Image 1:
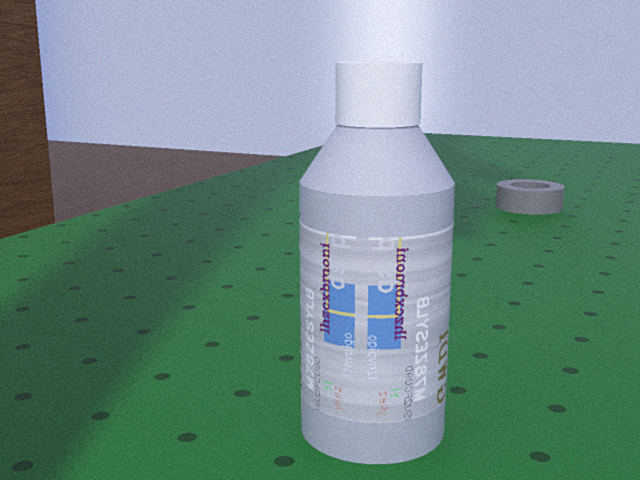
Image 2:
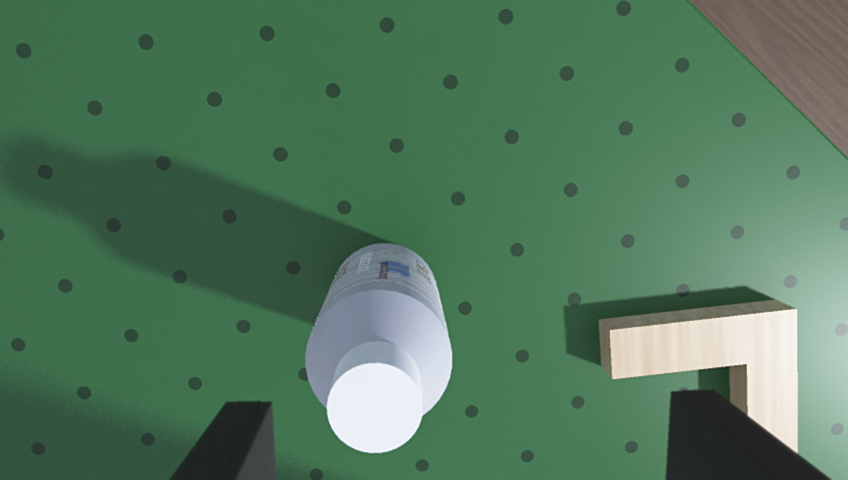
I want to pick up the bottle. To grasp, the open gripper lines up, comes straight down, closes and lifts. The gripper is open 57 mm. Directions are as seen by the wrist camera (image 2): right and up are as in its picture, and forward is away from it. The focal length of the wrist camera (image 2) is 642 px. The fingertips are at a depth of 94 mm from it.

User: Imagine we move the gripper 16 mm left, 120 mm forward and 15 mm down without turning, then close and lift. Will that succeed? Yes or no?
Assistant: Yes
